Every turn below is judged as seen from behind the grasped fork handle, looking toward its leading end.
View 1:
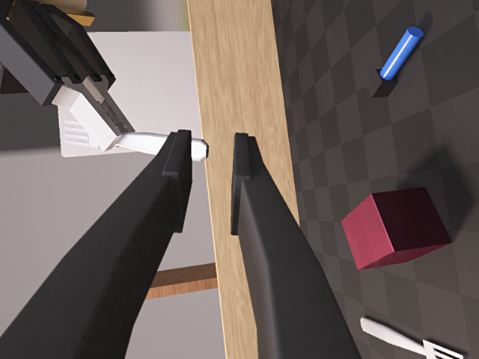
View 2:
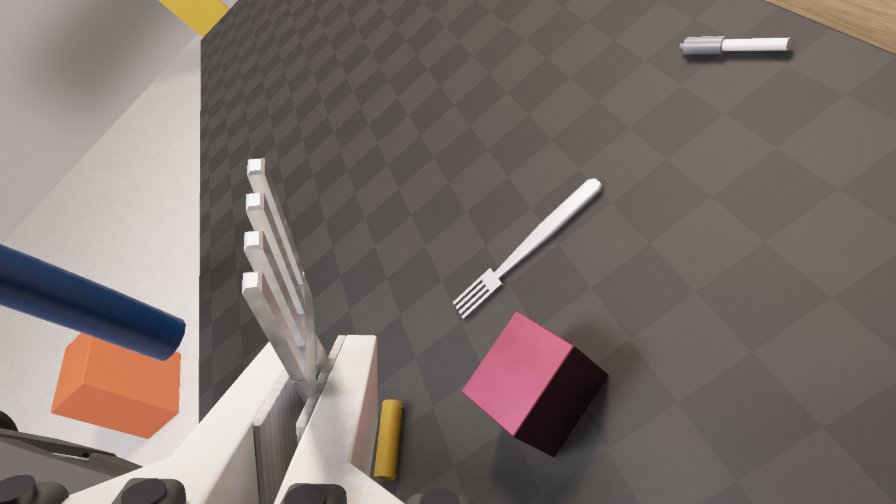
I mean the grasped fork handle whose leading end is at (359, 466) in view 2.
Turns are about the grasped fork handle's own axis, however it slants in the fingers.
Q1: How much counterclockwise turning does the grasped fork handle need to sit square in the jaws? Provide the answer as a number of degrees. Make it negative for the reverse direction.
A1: -11

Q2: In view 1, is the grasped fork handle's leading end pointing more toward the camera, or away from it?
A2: Toward

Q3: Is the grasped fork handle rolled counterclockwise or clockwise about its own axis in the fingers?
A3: Counterclockwise
